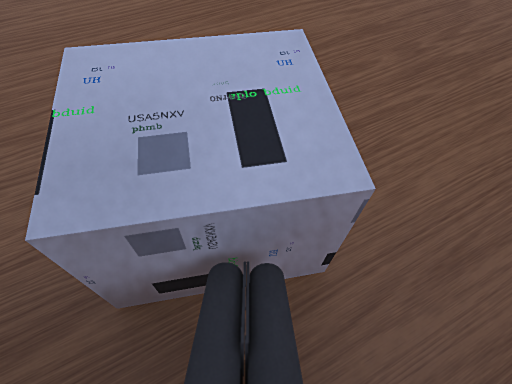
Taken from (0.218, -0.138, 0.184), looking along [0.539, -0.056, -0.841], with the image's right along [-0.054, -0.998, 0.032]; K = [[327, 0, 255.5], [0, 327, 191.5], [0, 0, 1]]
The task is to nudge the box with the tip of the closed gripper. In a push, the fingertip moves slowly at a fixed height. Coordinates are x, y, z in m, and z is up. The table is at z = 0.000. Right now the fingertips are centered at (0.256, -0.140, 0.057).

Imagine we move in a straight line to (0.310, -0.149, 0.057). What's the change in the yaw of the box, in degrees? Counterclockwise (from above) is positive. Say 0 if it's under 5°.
16
